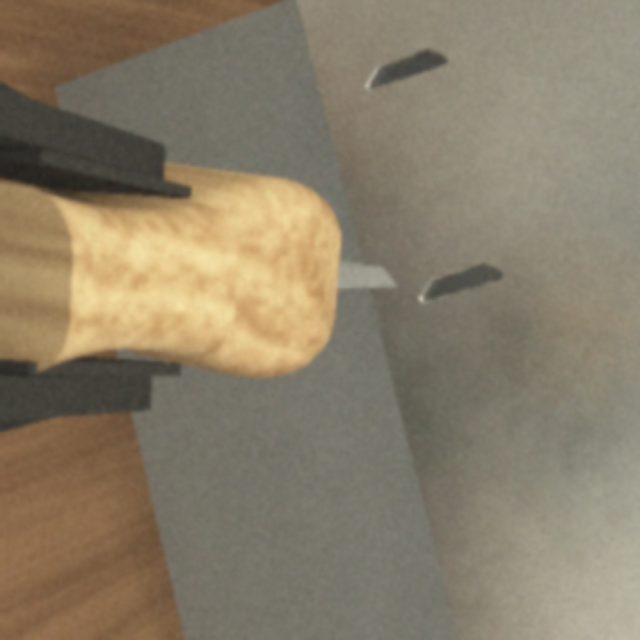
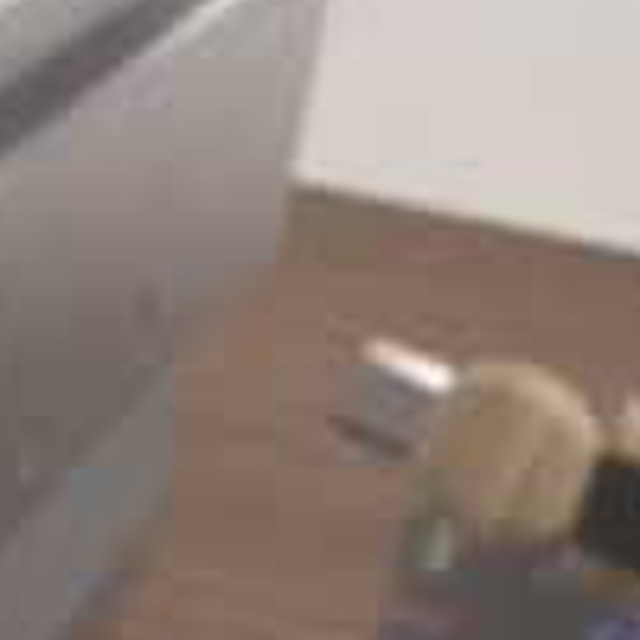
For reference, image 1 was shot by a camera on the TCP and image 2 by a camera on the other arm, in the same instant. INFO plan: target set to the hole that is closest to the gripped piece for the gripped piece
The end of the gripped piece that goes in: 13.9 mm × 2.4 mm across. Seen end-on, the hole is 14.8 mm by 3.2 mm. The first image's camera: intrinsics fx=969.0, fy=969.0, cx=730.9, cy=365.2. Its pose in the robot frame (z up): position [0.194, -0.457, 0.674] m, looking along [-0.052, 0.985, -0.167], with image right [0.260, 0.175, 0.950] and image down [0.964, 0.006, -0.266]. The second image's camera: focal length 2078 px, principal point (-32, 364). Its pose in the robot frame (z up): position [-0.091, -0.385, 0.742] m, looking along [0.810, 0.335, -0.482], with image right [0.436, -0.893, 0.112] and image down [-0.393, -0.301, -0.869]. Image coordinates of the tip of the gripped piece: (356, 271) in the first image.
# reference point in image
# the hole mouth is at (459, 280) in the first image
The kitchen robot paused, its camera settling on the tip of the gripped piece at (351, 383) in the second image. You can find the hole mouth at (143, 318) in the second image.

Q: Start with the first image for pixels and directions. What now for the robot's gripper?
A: Tilt the gripped piece's tail end 7° up in the image and 7° closer to the camera, pivoting on its tip. Turn it 25° counterclockwise, as seen from its tail end. Move the gripped piece 1.6 mm up in the image. Then push it straight in.
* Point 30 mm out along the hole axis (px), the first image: (360, 260)
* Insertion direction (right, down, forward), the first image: [0.17, 0.01, 0.98]
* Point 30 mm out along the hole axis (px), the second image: (345, 382)
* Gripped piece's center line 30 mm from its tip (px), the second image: (557, 477)
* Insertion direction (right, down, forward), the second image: [-0.89, -0.30, 0.33]
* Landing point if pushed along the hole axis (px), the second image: (146, 317)
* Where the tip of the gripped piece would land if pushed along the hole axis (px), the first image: (458, 290)
